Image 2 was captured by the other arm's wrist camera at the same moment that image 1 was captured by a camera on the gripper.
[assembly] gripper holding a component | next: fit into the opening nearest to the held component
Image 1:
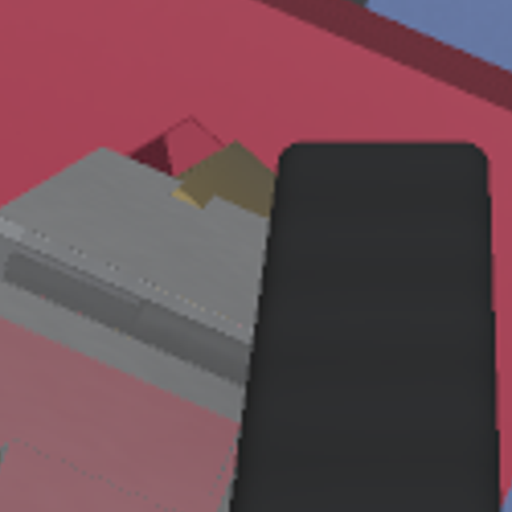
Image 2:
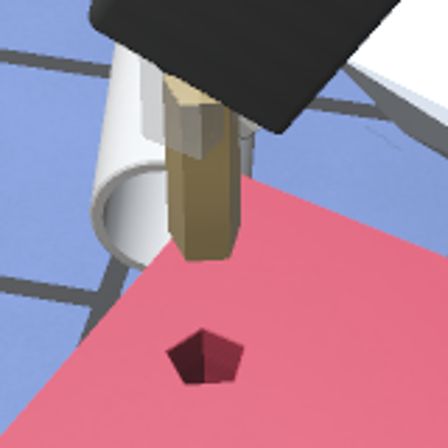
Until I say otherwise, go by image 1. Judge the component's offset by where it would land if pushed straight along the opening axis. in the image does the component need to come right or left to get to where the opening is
left
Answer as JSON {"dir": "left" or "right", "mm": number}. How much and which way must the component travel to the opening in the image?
{"dir": "left", "mm": 3.5}
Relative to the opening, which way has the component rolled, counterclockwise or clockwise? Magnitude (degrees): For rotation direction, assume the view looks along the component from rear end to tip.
0.0°
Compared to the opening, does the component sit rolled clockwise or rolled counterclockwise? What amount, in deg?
0.0°
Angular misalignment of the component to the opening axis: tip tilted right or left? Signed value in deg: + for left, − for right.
-0.1
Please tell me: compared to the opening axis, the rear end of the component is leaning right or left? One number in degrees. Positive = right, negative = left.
-0.1
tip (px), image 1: (230, 208)
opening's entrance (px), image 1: (183, 187)
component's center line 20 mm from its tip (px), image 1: (145, 305)
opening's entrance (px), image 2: (206, 357)
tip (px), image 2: (205, 240)
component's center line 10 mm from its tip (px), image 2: (203, 141)
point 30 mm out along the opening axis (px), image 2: (200, 58)
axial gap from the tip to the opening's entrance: 9.6 mm
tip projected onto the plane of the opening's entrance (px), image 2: (207, 326)
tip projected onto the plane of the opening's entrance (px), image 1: (255, 179)
